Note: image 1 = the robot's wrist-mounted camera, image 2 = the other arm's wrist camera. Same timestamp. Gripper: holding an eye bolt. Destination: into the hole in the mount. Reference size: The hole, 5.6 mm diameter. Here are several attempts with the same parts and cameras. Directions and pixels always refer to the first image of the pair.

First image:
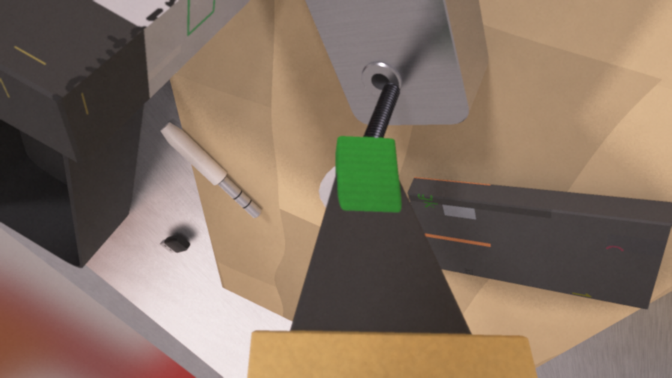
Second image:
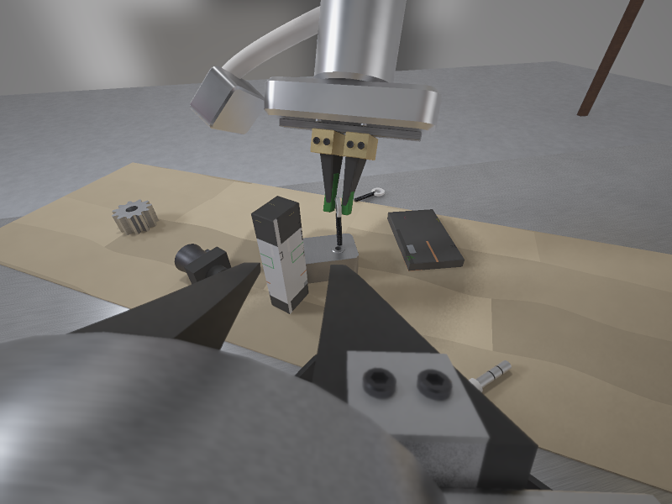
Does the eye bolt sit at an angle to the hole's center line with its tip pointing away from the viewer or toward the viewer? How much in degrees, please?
5° away
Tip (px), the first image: (391, 89)

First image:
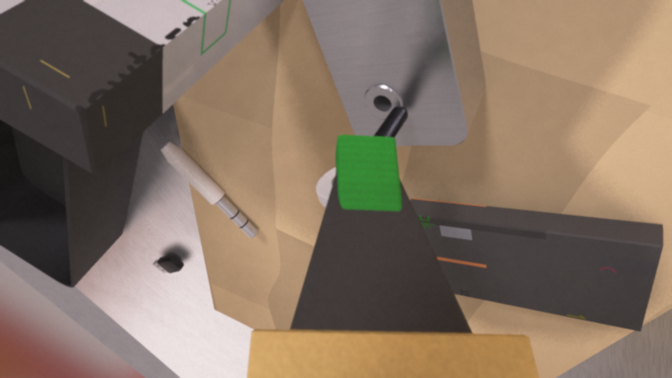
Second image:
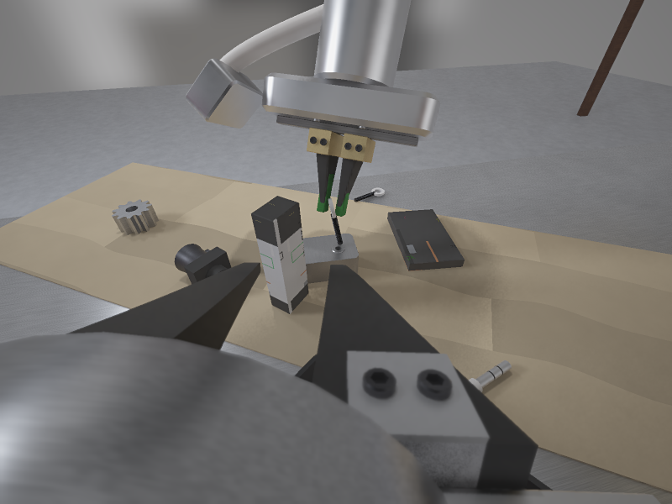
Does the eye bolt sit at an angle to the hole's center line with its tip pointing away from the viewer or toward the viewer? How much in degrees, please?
10° away
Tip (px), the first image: (399, 113)
